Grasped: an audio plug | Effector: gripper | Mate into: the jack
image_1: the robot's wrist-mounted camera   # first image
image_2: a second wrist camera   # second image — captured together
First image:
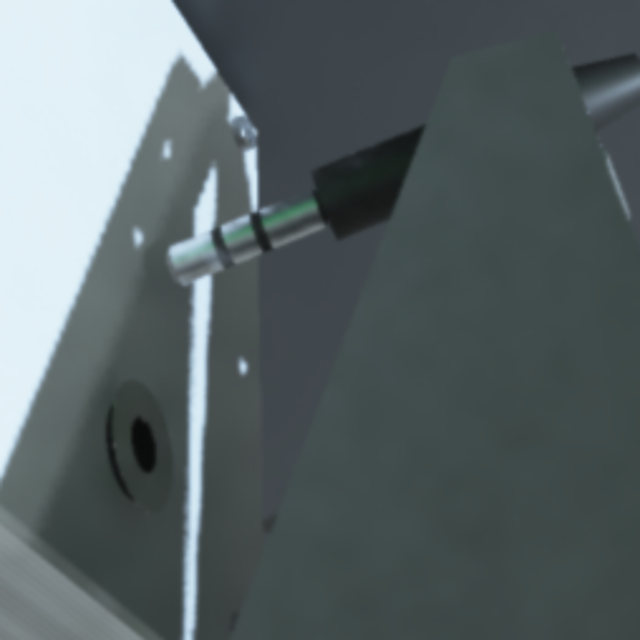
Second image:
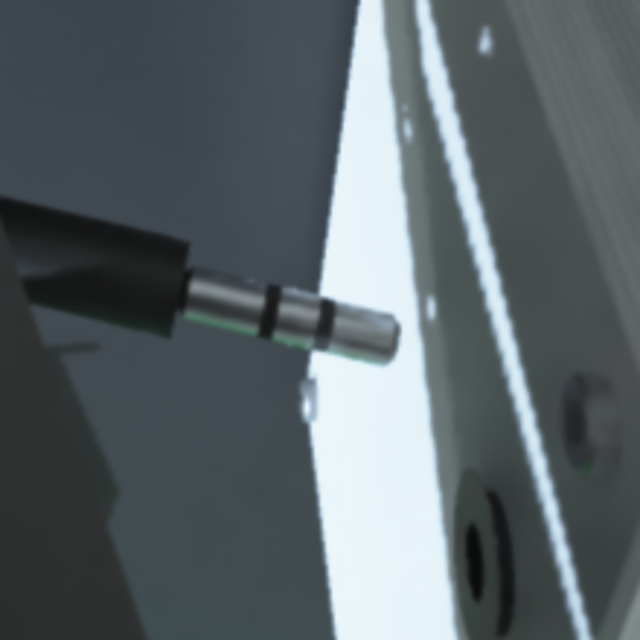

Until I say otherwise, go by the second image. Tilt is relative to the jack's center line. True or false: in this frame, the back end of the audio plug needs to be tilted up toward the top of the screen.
False
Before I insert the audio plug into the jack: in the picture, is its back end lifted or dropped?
Lifted
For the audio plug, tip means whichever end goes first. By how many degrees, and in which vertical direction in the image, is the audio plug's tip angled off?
12° down
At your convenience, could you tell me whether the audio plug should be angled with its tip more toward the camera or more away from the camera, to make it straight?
Away
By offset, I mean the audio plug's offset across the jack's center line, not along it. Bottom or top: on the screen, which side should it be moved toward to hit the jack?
bottom
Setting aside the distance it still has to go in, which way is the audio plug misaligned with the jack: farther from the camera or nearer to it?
Farther
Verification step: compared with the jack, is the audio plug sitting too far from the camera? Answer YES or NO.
YES
